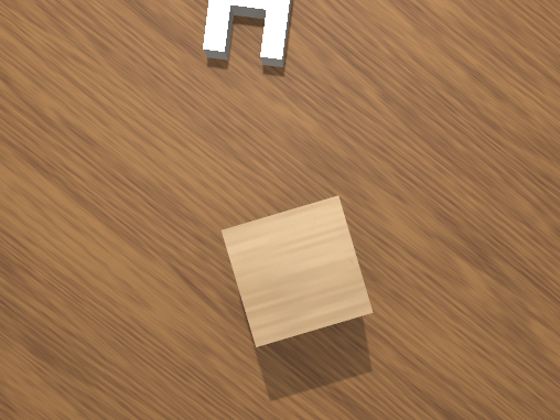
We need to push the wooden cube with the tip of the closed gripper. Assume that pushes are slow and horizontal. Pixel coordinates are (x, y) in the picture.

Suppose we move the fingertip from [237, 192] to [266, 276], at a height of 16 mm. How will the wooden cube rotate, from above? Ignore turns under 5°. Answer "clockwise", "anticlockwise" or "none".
anticlockwise
